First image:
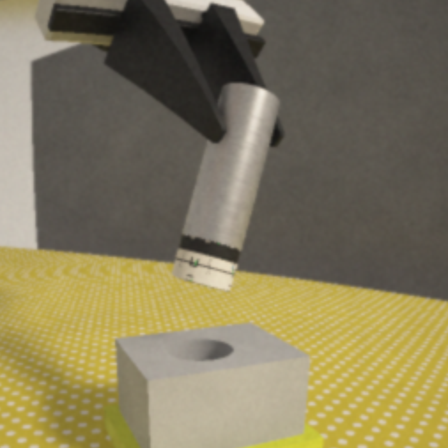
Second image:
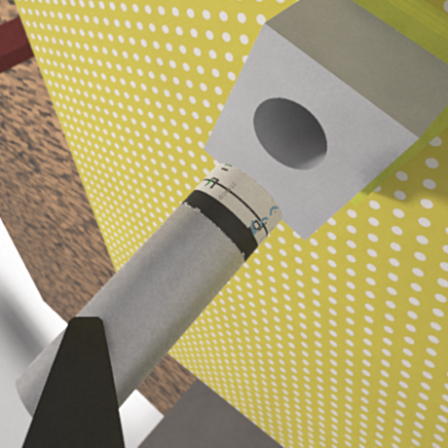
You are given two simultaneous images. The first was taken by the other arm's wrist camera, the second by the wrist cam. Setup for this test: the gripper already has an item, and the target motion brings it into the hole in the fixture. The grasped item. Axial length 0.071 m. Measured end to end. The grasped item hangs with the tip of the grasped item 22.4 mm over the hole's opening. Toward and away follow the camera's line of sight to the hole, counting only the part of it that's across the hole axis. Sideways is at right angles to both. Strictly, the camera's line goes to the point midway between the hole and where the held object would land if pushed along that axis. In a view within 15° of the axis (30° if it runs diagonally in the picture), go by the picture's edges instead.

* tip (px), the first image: (200, 283)
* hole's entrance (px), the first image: (200, 349)
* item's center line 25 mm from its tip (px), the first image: (219, 213)
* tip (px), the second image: (248, 191)
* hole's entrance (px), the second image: (288, 134)
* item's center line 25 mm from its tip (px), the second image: (183, 264)
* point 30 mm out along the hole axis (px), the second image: (220, 194)
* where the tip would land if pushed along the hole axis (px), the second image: (296, 147)
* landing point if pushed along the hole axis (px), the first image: (200, 345)
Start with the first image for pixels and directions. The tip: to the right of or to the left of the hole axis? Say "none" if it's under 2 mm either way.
none
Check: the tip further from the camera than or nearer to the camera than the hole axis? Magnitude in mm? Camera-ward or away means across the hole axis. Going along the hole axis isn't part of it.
4.2 mm further
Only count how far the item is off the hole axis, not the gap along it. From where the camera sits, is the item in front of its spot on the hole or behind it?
behind
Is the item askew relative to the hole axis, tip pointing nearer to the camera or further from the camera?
nearer
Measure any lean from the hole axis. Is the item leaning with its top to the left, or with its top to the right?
Top to the right
